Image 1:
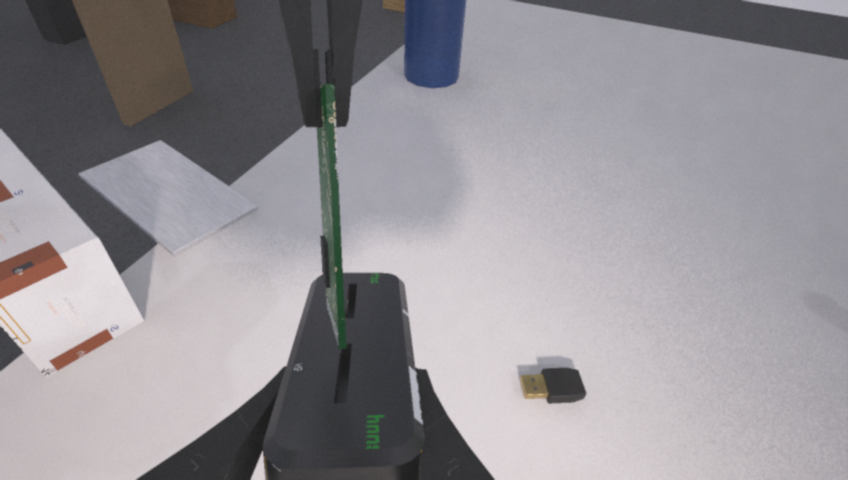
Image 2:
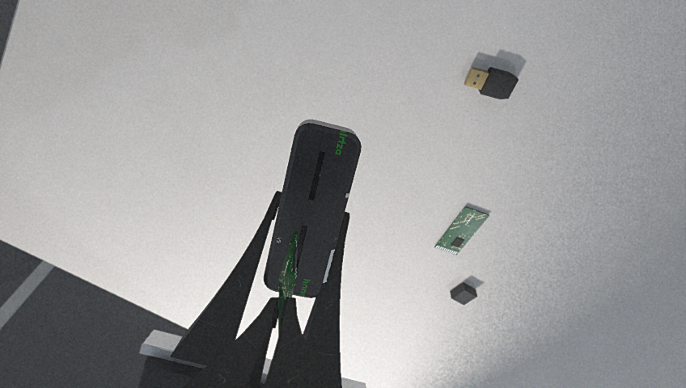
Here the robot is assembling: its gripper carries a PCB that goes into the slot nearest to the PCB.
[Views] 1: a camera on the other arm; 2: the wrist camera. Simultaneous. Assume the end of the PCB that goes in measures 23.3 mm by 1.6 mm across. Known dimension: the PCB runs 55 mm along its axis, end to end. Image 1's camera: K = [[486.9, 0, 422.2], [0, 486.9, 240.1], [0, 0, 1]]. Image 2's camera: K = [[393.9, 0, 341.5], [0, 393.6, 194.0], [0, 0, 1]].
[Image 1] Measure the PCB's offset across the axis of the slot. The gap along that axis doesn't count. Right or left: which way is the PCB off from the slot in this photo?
It's off to the left.
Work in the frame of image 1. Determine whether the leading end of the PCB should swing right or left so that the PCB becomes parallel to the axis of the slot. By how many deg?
2° left
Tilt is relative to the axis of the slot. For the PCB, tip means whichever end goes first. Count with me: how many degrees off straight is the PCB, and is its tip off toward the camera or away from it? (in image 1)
4 degrees, toward the camera.
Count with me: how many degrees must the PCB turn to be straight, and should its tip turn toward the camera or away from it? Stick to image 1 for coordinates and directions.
4 degrees, away from the camera.
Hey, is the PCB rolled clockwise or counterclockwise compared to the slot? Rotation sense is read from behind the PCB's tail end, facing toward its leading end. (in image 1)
Counterclockwise
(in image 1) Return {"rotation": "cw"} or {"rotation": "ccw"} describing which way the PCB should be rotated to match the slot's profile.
{"rotation": "cw"}
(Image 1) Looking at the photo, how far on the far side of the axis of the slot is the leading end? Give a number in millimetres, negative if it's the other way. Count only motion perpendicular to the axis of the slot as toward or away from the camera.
1
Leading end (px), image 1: (335, 326)
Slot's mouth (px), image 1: (343, 370)
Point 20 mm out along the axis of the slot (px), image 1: (342, 296)
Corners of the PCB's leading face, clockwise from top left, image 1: (326, 307), (333, 307), (346, 348), (339, 350)
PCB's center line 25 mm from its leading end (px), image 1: (330, 224)
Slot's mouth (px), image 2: (299, 247)
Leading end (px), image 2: (295, 254)
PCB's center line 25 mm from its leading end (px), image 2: (289, 275)
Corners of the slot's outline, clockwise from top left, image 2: (302, 225), (307, 226), (297, 269), (291, 268)
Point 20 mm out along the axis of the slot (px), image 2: (297, 265)
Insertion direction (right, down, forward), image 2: [-0.05, -0.28, 0.96]
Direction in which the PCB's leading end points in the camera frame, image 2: [-0.03, -0.21, 0.98]
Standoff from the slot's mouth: 11 mm
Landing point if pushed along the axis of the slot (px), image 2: (296, 244)
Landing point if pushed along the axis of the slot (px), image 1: (336, 367)
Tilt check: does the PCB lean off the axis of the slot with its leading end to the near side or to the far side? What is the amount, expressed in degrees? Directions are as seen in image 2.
4° to the far side
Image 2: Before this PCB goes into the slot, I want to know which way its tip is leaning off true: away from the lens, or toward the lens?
Away from the lens
